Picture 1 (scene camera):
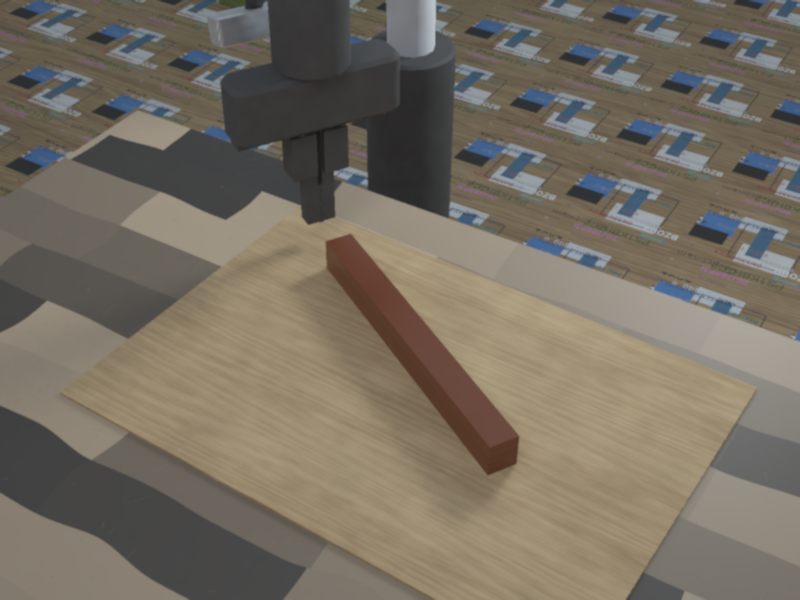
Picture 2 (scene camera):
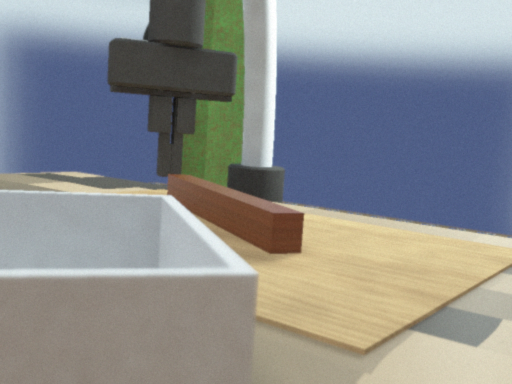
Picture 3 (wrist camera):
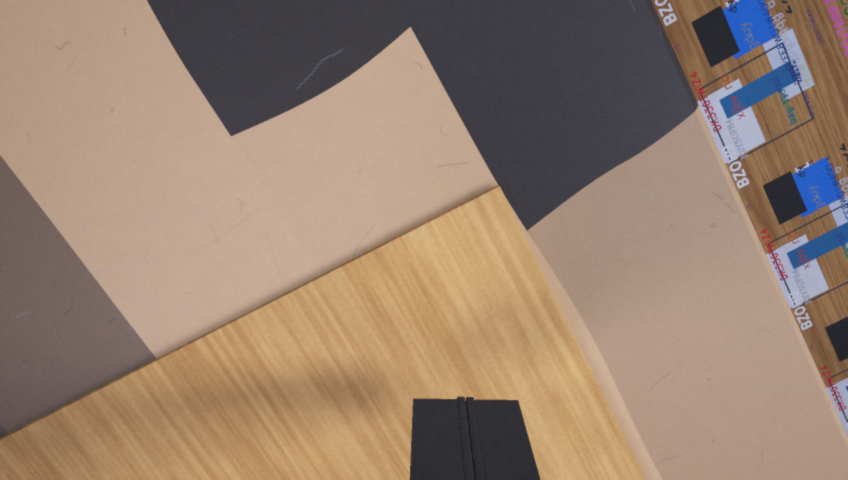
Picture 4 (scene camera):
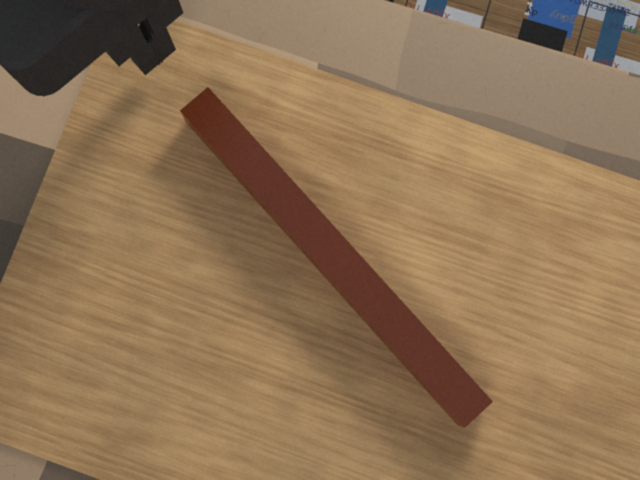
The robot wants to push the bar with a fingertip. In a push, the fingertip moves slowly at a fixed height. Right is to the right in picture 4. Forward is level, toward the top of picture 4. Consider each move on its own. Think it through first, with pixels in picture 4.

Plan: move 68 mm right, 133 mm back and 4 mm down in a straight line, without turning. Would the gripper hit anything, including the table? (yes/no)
Path of the gripper's tip: (154, 56) to (267, 279)
Height above the table: 20 mm to 16 mm
After 33 mm, a finger hits the bar at (199, 94).
Answer: yes

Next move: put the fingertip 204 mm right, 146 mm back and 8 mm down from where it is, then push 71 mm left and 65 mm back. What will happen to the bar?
Center of mass: (332, 255)
Path: (502, 302) to (380, 416)
Looking along the push, its line passes 86 mm left of the center of mass.
Pushing on the left turns it clockwise.
Answer: It slides, and turns clockwise by about 25° (seen from above).

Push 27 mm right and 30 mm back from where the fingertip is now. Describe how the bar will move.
Center of mass: (332, 255)
Path: (154, 56) to (198, 105)
The line of the push goes through the center of mass.
That leaves almost no lever to turn it.
Answer: It slides along with almost no turn.
